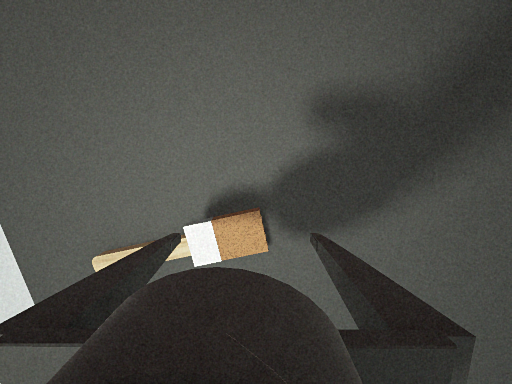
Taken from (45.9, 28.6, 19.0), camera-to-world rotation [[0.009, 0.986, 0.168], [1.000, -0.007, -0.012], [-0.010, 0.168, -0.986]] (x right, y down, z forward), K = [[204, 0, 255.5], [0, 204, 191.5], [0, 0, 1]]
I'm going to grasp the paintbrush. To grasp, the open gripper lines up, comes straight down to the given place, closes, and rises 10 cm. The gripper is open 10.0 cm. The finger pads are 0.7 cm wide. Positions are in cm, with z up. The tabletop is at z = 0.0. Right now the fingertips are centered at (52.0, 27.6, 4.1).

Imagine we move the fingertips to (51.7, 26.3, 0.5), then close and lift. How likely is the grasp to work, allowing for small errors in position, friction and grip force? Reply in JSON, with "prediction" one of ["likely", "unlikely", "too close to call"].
{"prediction": "too close to call"}

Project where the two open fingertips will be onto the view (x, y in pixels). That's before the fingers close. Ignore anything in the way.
(181, 220) and (287, 220)

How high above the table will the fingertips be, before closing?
0.5 cm
